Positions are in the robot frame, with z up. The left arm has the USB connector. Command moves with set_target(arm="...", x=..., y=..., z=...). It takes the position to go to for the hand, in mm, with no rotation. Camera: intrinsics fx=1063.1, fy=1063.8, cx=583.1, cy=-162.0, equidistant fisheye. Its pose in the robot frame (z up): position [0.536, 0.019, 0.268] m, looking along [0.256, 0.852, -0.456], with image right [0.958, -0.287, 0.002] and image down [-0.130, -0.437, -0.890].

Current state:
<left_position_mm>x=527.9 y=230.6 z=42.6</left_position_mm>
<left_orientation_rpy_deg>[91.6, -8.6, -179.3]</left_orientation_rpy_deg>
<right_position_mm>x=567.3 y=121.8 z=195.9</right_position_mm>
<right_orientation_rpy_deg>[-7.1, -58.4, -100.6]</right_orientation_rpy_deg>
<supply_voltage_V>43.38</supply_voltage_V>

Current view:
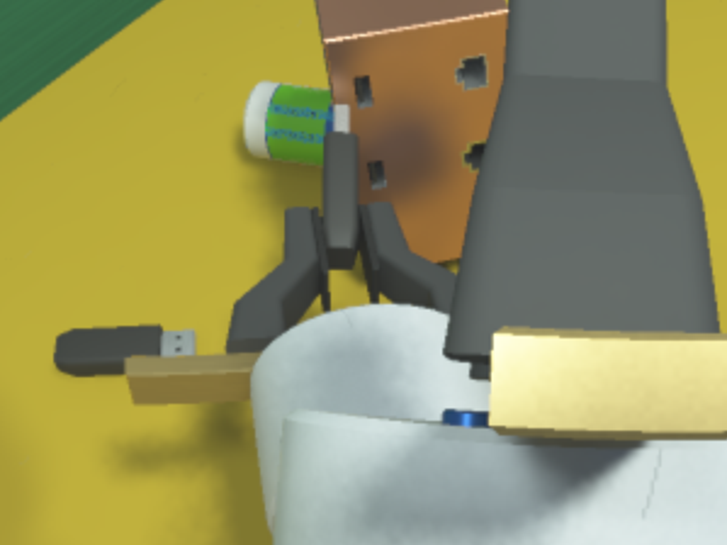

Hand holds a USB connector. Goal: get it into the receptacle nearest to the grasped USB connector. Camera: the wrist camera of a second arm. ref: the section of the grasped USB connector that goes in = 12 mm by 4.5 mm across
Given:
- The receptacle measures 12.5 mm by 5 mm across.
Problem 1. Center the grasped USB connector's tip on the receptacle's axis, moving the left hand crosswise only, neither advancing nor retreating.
set_target(arm="left", x=535.8, y=230.7, z=49.8)
